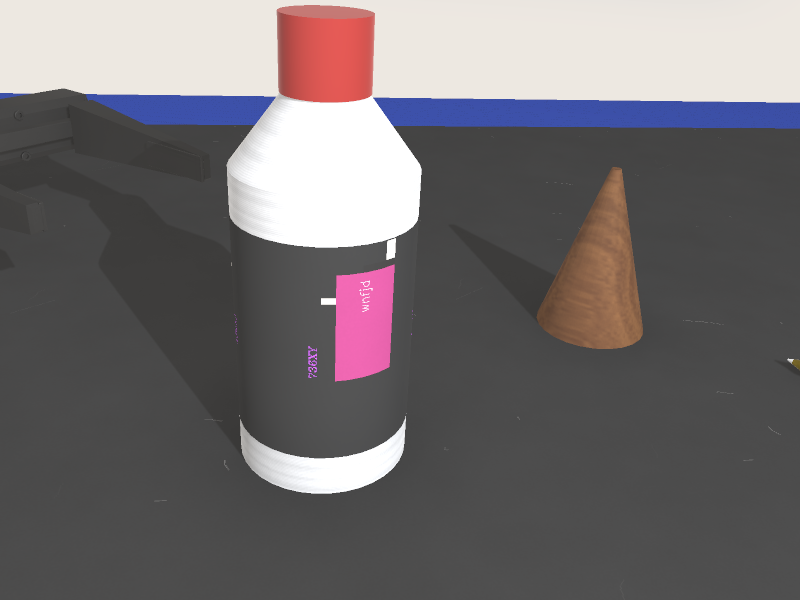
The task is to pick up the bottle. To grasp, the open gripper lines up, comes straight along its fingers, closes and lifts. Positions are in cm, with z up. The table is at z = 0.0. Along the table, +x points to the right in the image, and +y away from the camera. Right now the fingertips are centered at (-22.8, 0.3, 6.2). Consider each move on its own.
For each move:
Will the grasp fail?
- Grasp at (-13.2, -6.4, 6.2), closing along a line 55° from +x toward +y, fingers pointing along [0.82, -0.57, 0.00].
Yes.
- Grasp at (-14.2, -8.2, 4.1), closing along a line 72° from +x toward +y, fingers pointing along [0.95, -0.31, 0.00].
No.
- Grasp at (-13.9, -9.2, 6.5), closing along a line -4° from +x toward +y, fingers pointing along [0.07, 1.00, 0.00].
No.
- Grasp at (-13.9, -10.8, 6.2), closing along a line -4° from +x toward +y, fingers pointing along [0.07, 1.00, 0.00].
Yes.
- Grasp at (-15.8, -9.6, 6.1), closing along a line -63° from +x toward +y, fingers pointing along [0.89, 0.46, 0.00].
Yes.
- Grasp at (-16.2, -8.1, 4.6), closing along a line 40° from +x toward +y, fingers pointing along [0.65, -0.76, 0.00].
Yes.
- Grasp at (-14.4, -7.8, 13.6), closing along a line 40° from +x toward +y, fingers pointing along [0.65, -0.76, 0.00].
Yes.
